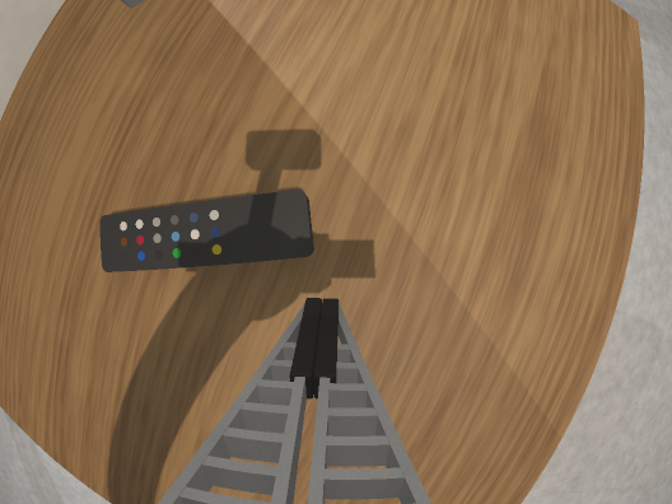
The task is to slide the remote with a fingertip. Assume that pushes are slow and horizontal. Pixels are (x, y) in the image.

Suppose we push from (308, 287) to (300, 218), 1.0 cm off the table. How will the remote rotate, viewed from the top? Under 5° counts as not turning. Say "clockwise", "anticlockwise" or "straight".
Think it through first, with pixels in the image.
In the image, it goes mostly up.
The center of mass is at (195, 235).
The push's line passes right of the center of mass.
Pushing up, right of the center of mass, turns it counterclockwise.
Answer: anticlockwise
